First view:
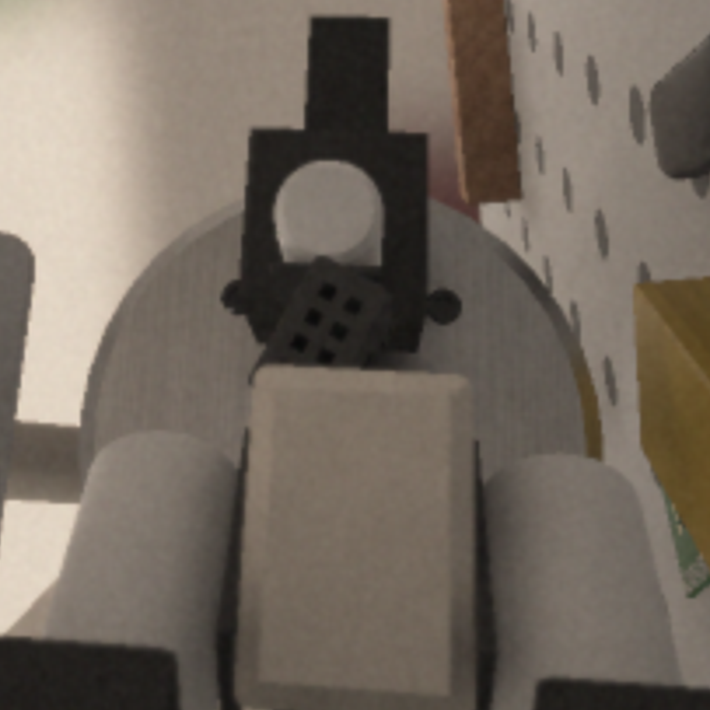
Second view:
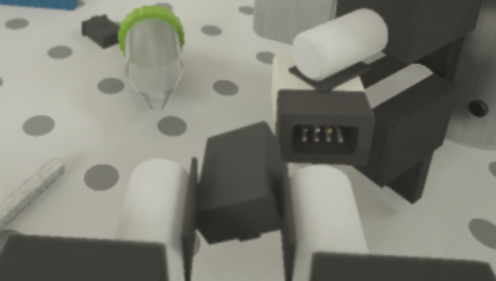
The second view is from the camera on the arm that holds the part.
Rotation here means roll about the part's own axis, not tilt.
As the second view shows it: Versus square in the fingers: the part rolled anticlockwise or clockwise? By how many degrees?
27° anticlockwise
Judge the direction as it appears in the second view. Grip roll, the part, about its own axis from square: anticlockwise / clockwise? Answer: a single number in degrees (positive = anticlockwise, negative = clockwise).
27
